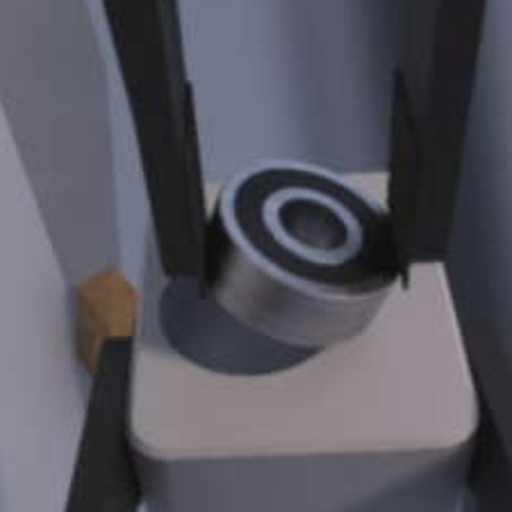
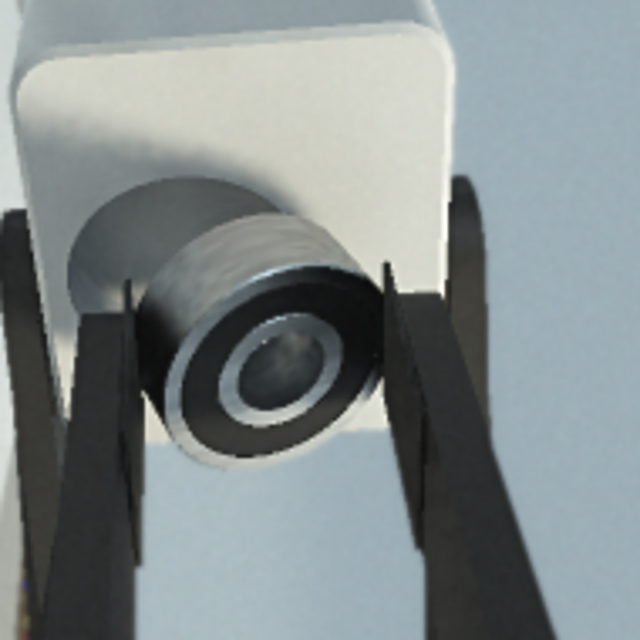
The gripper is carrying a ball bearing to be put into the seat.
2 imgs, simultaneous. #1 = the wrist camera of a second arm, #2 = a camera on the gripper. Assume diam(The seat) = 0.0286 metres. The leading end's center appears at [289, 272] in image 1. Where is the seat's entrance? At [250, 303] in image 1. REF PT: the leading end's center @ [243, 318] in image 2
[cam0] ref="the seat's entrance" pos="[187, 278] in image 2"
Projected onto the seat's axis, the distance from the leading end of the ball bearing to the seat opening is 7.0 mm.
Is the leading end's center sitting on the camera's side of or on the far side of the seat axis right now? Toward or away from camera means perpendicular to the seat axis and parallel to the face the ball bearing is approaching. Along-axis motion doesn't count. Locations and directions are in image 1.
Camera's side

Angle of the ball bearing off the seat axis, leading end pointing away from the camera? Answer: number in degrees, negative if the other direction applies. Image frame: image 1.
1

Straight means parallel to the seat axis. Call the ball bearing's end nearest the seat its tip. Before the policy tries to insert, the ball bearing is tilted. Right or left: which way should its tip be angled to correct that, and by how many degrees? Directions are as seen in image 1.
Right, 21 degrees

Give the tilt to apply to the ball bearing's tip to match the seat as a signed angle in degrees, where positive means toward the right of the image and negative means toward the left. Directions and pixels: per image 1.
+21°

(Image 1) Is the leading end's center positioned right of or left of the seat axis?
Right

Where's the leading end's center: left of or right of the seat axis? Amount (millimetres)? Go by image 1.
Right, 6.1 mm

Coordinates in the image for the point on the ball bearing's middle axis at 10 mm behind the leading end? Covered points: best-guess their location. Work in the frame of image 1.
[313, 223]

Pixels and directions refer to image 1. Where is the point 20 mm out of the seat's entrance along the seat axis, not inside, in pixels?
[242, 203]

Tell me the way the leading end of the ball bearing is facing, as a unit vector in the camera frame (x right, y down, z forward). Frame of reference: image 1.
[-0.28, 0.69, 0.67]

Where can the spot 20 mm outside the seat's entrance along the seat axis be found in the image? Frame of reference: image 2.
[191, 393]

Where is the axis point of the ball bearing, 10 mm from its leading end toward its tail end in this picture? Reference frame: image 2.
[281, 371]

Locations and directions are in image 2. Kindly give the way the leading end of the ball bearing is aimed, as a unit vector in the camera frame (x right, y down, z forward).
[-0.36, -0.49, 0.80]

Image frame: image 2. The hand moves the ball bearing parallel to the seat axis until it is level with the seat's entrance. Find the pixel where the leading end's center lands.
[240, 280]

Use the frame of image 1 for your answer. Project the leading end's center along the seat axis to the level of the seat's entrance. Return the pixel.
[290, 305]
